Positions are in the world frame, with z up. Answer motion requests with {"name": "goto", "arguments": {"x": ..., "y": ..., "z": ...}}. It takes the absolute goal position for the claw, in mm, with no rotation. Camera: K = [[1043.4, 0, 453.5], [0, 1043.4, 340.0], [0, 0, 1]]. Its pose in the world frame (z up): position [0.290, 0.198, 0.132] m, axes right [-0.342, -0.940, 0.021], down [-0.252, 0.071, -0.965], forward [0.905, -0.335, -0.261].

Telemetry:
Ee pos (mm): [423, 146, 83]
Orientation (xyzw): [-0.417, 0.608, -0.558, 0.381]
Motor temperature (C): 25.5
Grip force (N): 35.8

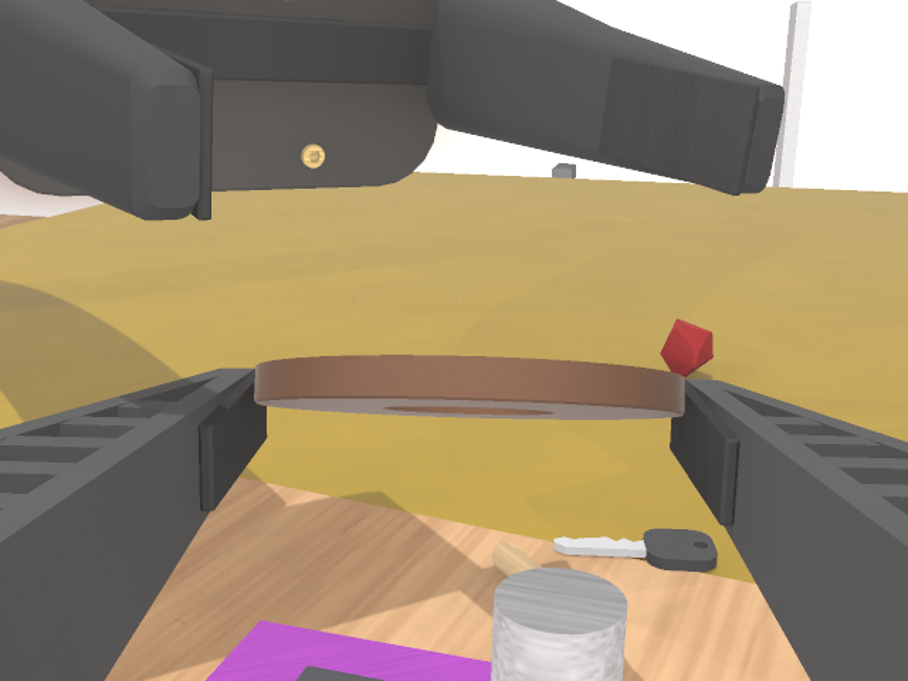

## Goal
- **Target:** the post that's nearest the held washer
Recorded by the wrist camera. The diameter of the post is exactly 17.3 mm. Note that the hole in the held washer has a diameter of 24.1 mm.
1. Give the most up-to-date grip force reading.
35.8 N
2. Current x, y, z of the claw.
[423, 146, 83]
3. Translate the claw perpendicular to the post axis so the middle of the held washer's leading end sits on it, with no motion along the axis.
{"name": "goto", "arguments": {"x": 405, "y": 139, "z": 83}}
